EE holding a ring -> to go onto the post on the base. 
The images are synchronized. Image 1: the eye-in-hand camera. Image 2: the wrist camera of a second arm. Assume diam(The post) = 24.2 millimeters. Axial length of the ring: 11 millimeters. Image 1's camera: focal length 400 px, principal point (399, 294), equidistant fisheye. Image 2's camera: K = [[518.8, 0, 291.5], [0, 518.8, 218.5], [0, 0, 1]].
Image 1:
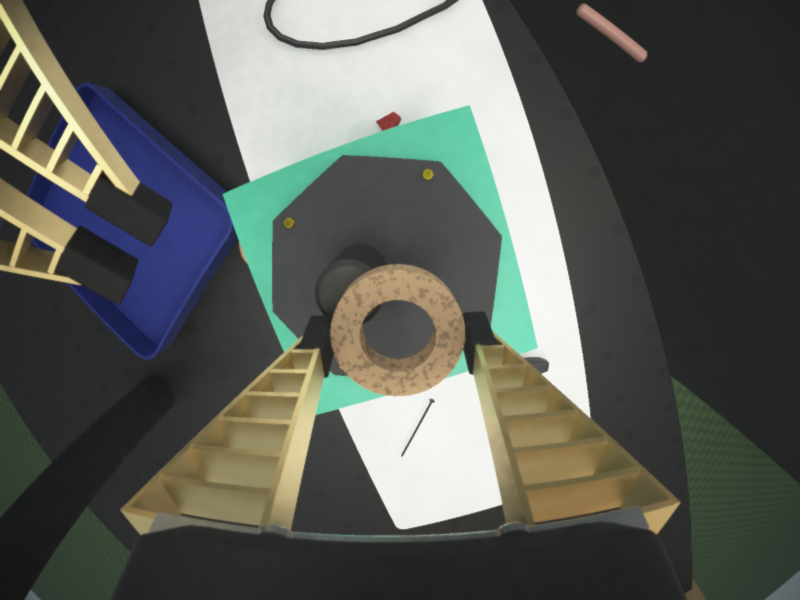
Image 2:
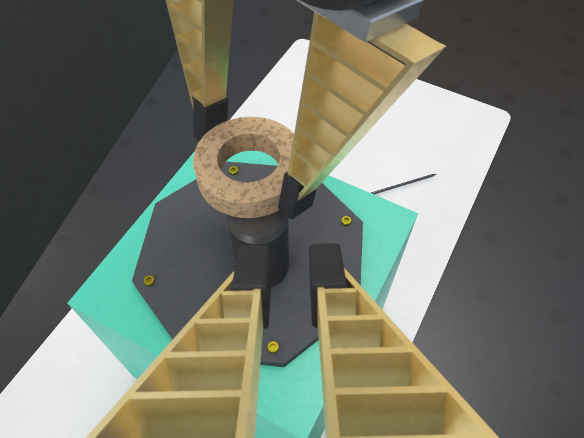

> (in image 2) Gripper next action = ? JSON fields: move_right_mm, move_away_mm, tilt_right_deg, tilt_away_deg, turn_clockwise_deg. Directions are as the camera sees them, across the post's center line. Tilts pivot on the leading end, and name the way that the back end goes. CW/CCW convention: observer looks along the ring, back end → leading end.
{"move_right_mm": 1.1, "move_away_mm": -20.4, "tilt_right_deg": 0, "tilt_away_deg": 0, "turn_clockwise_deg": 0}

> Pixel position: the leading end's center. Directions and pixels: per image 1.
(398, 326)

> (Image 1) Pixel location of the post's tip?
(347, 295)

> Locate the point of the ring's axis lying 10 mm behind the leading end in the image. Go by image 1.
(397, 336)

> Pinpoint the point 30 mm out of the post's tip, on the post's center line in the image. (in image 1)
(333, 323)

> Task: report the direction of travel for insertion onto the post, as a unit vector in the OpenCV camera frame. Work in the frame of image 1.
[0.01, -0.25, 0.97]

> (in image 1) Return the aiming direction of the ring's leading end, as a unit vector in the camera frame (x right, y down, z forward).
[0.00, -0.25, 0.97]

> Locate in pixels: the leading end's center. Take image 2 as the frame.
(250, 173)

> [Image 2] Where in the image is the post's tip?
(257, 215)

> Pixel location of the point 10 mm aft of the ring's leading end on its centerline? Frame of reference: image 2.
(248, 158)

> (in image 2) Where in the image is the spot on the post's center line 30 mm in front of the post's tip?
(252, 167)

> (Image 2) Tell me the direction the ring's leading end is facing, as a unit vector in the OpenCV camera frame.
[0.01, 0.54, 0.84]

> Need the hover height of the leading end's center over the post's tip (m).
0.0003

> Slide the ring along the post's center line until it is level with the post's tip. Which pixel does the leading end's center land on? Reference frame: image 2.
(250, 174)

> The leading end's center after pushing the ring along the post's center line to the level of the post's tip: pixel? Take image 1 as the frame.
(398, 325)
